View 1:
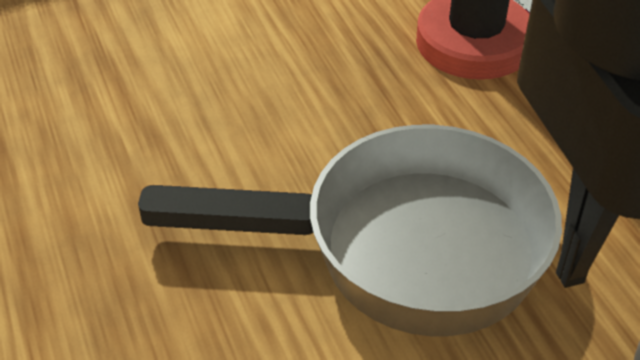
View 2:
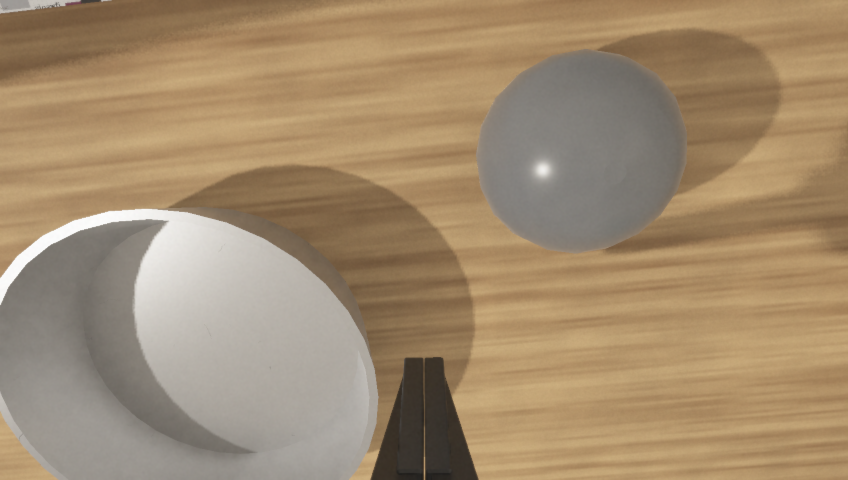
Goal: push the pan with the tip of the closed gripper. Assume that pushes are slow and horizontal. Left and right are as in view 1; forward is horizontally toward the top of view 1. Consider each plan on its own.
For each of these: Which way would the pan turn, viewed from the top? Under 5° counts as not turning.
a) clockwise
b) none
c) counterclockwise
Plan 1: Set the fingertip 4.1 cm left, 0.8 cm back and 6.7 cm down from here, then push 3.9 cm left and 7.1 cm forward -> a
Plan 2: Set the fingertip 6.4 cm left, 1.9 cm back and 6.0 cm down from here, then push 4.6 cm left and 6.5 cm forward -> a
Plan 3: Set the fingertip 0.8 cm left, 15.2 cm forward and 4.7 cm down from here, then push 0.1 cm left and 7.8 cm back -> a
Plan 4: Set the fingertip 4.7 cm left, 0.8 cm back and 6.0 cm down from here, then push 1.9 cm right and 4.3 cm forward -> c
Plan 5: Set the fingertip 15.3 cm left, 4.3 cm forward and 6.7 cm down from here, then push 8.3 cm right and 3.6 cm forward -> b
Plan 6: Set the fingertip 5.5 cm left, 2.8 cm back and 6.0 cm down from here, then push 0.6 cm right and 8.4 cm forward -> c
